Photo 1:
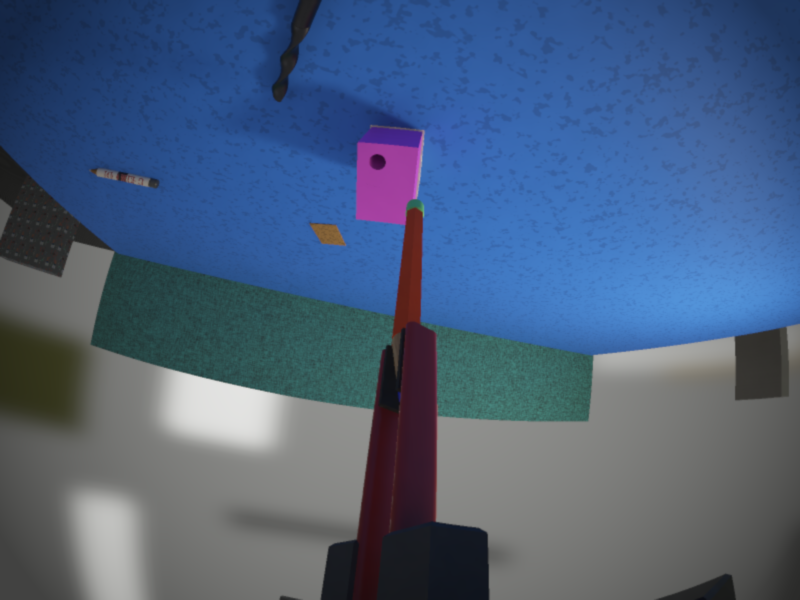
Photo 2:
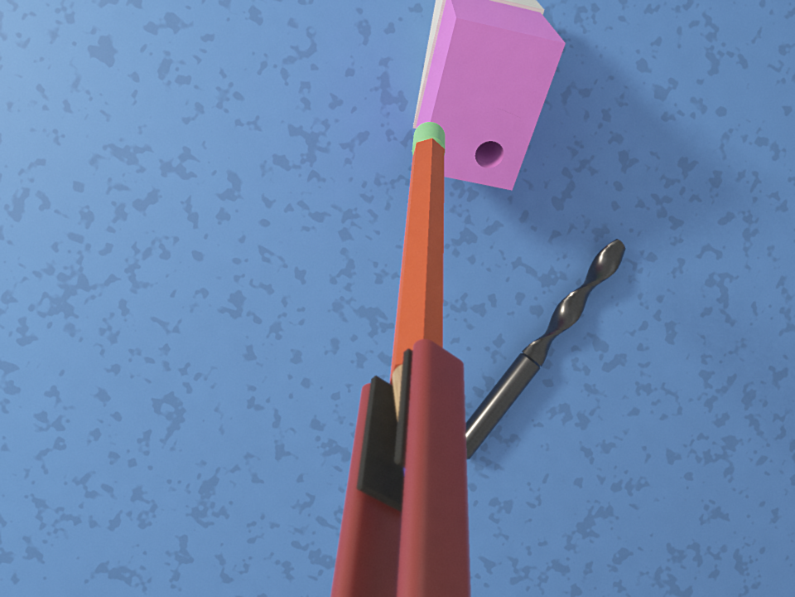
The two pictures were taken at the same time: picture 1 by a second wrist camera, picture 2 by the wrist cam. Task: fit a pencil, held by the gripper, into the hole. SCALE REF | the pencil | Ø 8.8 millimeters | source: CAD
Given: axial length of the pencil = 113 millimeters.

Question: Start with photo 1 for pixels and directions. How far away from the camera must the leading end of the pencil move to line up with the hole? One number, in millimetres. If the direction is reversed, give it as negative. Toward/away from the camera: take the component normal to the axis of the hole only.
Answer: -6.2
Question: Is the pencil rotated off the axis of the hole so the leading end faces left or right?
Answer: left
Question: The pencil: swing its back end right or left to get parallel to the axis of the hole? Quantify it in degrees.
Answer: left, 2 degrees
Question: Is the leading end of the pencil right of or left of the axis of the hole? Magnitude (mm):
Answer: right, 26.6 mm
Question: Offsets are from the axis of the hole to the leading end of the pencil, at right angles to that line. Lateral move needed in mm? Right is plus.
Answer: -26.6 mm
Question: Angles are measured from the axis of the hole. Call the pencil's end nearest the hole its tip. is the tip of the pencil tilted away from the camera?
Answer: yes
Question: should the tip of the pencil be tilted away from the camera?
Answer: no
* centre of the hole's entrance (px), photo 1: (377, 162)
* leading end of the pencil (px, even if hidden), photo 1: (415, 206)
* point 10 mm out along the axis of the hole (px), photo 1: (374, 167)
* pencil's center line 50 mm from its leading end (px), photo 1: (411, 258)
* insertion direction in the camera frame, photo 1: [0.11, -0.65, 0.75]
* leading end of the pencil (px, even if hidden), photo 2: (429, 135)
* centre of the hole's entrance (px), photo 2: (489, 154)
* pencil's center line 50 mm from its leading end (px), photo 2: (424, 232)
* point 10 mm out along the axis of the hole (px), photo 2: (492, 167)
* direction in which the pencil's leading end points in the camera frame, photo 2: [0.07, -0.63, 0.78]
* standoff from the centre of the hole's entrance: 26.3 mm
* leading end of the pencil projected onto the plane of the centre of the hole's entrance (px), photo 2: (426, 103)
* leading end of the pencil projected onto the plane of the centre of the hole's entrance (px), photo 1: (418, 186)
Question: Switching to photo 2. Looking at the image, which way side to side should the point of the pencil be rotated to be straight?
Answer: Left
